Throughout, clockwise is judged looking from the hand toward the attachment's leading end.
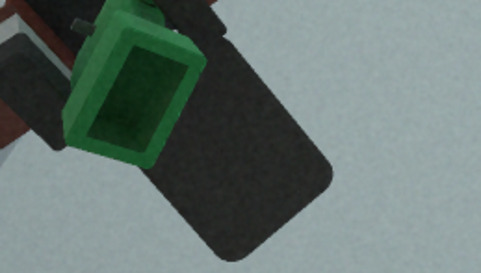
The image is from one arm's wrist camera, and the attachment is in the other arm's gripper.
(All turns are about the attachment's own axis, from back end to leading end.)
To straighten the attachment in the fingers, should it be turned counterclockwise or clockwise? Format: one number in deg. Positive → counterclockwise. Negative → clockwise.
28
